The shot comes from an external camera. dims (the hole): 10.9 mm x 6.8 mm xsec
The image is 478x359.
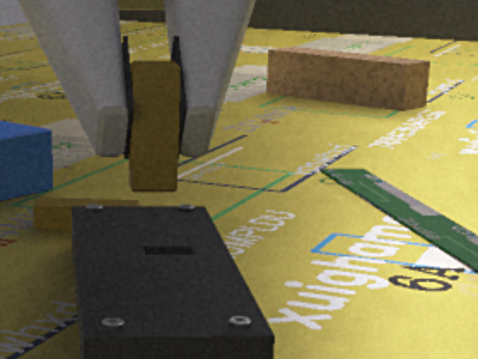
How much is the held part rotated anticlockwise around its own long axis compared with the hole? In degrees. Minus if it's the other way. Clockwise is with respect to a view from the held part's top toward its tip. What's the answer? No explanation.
2
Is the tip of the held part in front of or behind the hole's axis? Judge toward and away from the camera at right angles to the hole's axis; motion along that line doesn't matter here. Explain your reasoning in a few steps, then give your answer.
Tip at [152, 190], hole at [169, 250]
Gap along the axis ≈ 11.5 mm
Pushed straight in, it lands at [151, 239]
Its miss has a component of 10.9 px away from the viewer
Scale that way ≈ 1.15 px/mm
Offset = 10.9 / 1.15 = 9.5 mm
So: Behind
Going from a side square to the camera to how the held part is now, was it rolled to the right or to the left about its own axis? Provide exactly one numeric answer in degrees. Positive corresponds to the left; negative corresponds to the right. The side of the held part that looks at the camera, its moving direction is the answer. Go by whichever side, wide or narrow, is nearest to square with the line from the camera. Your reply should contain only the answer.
-7
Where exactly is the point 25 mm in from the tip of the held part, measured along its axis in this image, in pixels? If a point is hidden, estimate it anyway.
[154, 78]
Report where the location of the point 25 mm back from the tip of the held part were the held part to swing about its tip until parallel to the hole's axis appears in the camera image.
[154, 78]
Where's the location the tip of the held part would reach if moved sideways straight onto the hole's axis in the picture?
[170, 199]
